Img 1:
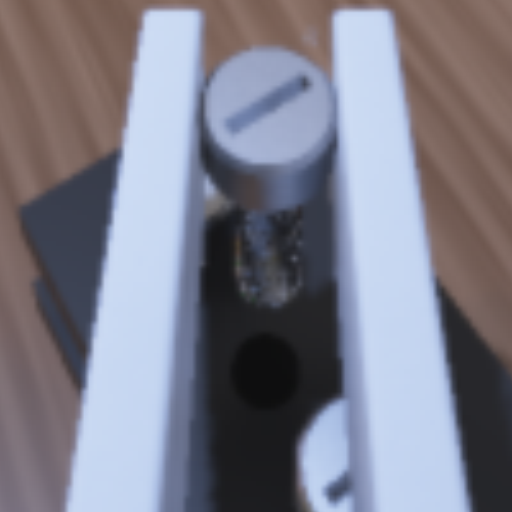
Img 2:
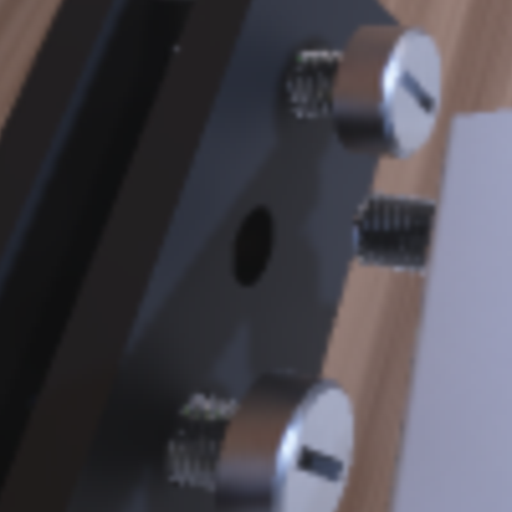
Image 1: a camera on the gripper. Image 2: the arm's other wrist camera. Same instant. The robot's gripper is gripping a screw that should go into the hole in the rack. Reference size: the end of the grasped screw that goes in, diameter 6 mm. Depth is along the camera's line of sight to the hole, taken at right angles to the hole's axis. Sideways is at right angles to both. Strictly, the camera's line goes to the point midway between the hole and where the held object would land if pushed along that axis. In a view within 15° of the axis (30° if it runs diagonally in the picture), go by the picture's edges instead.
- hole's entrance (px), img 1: x=265, y=371
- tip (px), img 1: x=268, y=275
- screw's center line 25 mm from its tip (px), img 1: x=268, y=112
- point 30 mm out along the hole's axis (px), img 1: x=265, y=189
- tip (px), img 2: x=367, y=228
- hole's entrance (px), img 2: x=253, y=246
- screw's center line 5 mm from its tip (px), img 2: x=418, y=234
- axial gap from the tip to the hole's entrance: 9.1 mm
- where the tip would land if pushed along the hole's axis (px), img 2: x=277, y=216
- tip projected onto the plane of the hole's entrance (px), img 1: x=268, y=325
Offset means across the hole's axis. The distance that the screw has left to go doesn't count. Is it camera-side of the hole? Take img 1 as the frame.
No.
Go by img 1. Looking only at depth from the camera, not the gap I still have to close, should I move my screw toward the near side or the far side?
Toward the near side.
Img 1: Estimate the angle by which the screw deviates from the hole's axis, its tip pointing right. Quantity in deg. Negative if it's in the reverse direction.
0.0
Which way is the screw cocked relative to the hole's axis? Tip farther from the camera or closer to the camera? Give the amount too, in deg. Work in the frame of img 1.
0.0°
